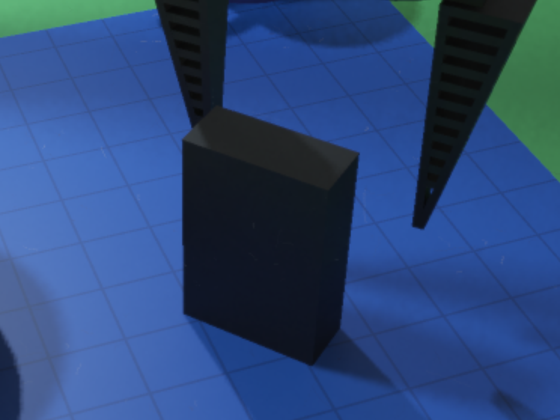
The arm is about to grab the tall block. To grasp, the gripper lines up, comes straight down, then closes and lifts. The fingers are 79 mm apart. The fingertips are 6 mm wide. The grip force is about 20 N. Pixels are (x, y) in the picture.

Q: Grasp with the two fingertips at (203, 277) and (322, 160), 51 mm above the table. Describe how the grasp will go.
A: It's held firmly, and lifts cleanly.
